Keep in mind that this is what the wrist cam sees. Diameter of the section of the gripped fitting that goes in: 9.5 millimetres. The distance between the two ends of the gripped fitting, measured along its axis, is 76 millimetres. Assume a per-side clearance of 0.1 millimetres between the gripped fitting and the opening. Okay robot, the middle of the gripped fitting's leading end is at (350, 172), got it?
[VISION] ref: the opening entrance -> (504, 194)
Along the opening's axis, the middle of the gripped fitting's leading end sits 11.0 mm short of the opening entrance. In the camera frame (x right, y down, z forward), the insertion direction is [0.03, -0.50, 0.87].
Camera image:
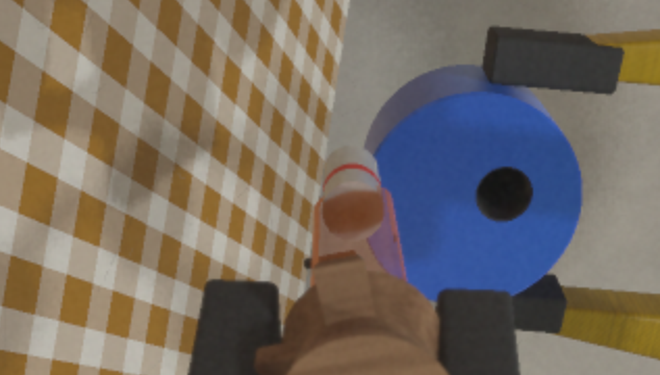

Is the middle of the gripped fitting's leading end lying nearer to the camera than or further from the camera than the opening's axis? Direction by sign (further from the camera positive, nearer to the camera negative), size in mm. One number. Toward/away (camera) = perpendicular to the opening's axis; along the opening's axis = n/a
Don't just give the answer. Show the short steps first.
Tip at (350, 172), opening at (504, 194)
Gap along the axis ≈ 11.0 mm
Pushed straight in, it lands at (352, 154)
Its miss has a component of 71.1 px nearer to the camera
Scale that way ≈ 5.33 px/mm
Offset = 71.1 / 5.33 = 13.3 mm
Final answer: -13.3

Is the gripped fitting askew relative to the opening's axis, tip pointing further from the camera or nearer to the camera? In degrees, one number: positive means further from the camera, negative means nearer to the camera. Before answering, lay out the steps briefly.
If it were straight, the gripped fitting would be seen about 17° from end-on
It's seen about 18° from end-on
Its back end leans 18 - 17 = 1° further from the camera, so its tip points nearer to the camera
Final answer: -1

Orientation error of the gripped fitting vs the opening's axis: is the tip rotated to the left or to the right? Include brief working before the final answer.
Tip at (350, 172)
50 mm back along its center line: (359, 300)
If it were straight, that would be at (340, 294)
The difference has a component of 16.0 px to the right
At about 8.21 px/mm, that's 16.0 / 8.21 = 1.9 mm
Its back end leans asin(1.9 / 50) = 2° that way, so its tip points to the left
Final answer: Left
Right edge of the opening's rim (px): (530, 189)
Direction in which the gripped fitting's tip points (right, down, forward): [-0.02, -0.51, 0.86]
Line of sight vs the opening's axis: 20°
